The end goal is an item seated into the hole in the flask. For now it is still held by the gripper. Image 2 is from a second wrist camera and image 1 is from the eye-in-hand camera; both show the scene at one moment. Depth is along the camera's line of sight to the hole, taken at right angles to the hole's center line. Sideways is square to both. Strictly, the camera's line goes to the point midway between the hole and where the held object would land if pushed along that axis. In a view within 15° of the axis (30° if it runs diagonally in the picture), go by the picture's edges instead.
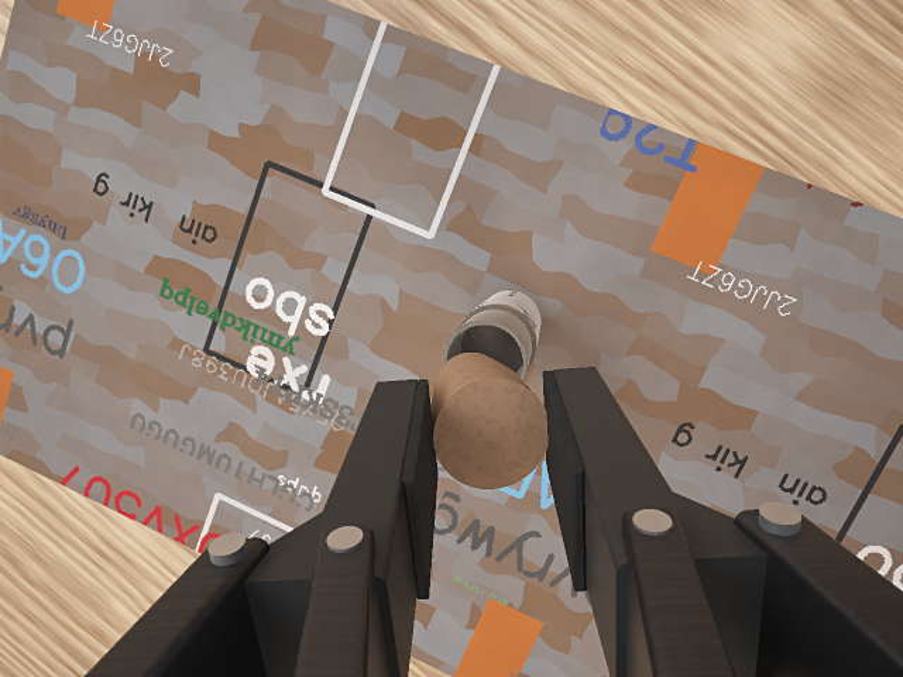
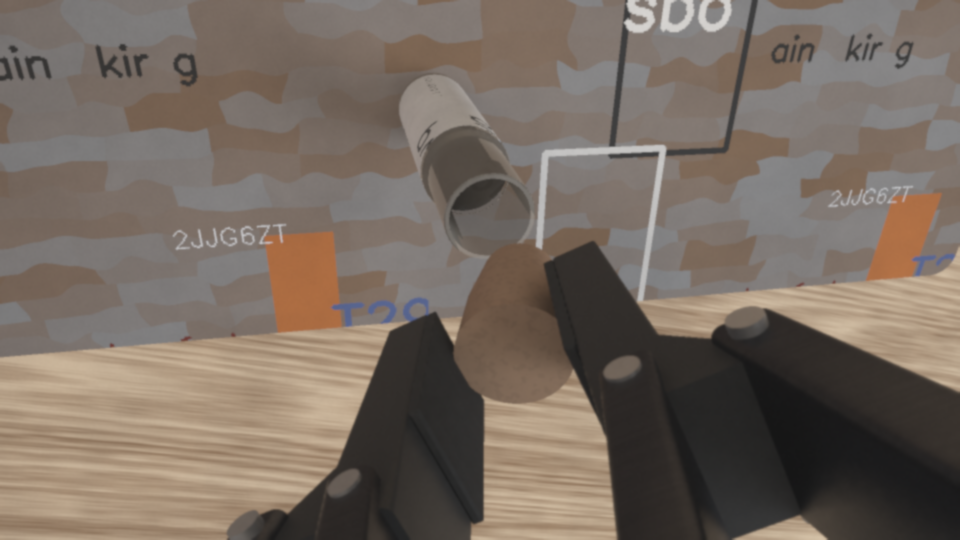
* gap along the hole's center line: 34 mm
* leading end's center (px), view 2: x=519, y=276
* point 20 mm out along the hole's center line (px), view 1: x=476, y=375
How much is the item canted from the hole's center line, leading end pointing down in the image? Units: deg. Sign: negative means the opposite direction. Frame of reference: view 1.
-6
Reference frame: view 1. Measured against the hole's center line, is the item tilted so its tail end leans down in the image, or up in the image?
down
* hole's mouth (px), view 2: x=490, y=218
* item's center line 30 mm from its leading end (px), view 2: x=514, y=350
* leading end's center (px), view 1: x=470, y=386
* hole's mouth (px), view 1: x=484, y=362
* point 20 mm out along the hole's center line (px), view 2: x=506, y=249
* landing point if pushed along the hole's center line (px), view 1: x=484, y=362
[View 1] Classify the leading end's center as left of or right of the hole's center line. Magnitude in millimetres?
0 mm
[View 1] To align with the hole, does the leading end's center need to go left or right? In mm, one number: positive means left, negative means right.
0
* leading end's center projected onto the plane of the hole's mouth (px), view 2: x=489, y=218
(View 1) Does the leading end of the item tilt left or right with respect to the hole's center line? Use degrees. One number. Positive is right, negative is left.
-15
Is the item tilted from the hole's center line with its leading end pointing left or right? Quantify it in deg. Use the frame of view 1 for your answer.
left, 15°
